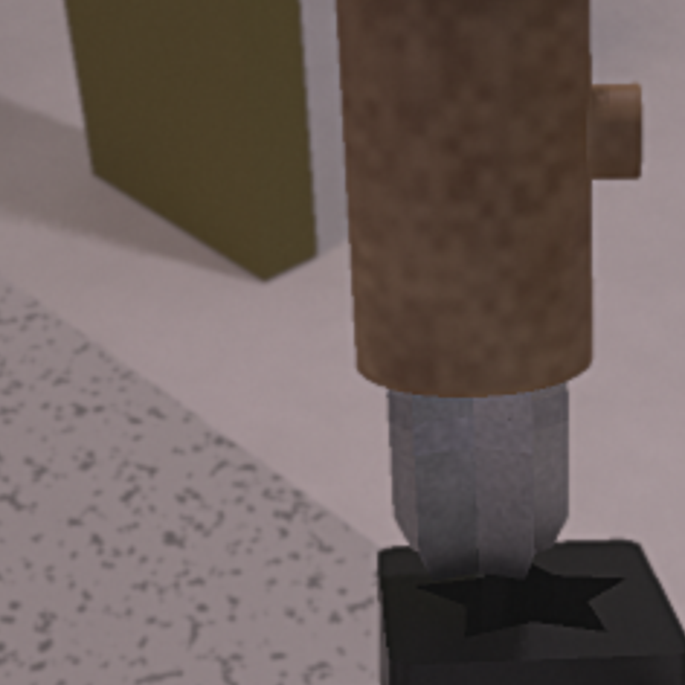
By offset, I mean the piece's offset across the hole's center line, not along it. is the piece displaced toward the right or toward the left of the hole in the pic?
toward the left
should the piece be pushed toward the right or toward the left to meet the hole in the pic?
toward the right
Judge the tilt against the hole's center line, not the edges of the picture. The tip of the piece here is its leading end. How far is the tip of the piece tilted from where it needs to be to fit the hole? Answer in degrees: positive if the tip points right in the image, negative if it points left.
+2°
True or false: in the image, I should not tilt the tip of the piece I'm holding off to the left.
False
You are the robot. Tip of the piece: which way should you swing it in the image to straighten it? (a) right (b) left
b
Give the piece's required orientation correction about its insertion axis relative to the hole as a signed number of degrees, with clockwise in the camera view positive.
-8°
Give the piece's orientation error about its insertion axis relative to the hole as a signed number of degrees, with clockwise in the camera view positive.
8°
